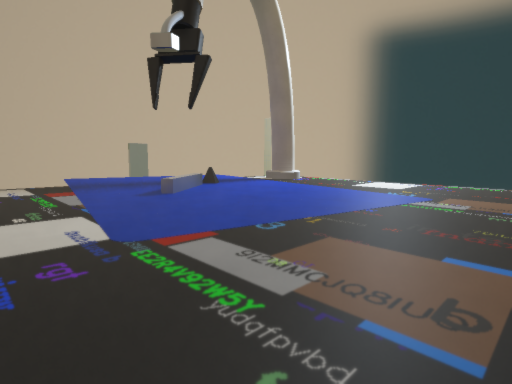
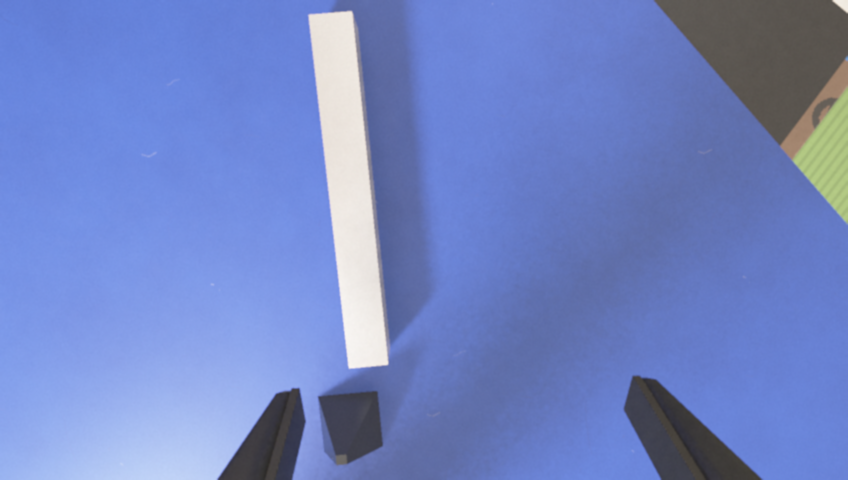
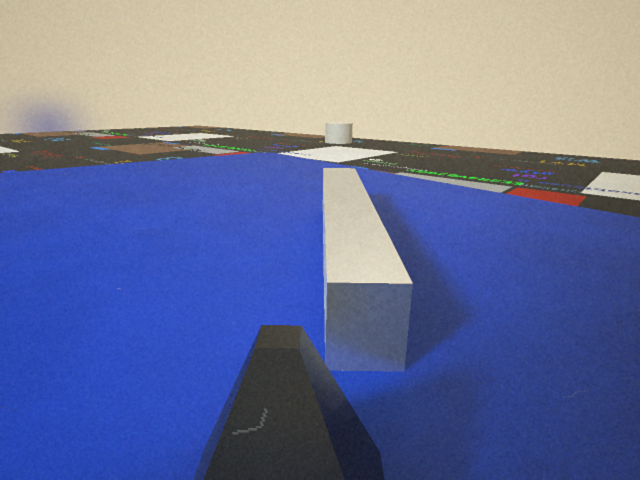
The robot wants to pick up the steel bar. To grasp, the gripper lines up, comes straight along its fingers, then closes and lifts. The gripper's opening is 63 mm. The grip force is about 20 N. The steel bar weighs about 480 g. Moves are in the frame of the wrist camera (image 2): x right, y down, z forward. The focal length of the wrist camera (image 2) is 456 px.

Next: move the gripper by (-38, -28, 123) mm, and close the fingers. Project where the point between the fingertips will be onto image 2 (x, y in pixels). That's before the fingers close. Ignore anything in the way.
(360, 245)

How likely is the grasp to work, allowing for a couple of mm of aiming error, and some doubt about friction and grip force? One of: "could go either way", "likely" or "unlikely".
likely
